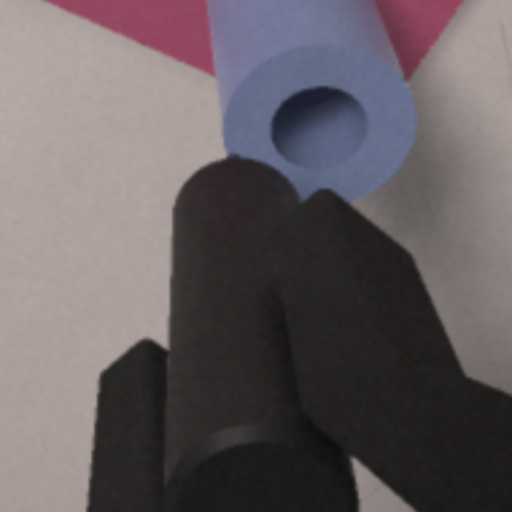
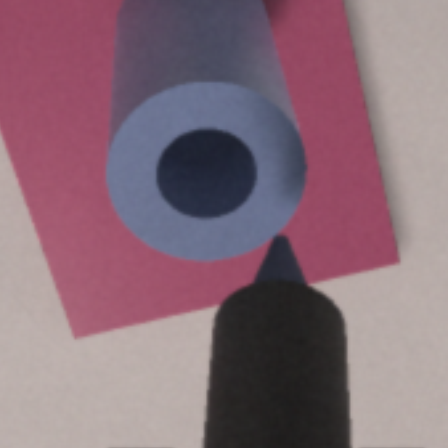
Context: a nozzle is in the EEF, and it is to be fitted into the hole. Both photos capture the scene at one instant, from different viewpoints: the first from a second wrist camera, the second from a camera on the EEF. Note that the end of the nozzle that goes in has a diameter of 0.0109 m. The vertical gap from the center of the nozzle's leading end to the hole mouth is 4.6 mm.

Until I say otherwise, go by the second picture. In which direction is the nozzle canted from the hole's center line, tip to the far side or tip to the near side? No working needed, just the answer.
Near side
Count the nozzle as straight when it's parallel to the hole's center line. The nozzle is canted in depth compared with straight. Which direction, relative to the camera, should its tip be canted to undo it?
Away from the camera
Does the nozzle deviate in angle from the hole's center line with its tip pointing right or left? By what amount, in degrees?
7° right
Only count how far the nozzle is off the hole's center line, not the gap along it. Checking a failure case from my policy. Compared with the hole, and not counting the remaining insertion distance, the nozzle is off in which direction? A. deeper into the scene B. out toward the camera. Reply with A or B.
A
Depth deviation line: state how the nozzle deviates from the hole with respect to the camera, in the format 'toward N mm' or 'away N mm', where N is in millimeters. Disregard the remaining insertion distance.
away 9.4 mm
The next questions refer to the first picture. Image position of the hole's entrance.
[319, 128]
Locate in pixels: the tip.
[233, 160]
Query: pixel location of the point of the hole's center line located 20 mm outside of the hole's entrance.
[340, 214]
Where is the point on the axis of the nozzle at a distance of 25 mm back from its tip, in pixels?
[239, 245]
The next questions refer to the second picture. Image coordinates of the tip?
[280, 240]
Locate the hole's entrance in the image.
[206, 174]
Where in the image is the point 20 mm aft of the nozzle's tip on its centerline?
[278, 341]
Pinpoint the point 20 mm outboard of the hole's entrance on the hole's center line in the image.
[214, 247]
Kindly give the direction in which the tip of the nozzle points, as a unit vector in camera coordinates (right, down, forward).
[0.10, -0.55, 0.83]
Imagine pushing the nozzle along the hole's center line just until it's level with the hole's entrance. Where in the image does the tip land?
[277, 223]
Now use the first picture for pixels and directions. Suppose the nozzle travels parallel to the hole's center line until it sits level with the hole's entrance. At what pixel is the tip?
[230, 141]
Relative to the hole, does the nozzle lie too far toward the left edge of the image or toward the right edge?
It lies too far toward the left edge.
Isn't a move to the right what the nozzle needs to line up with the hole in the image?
Yes
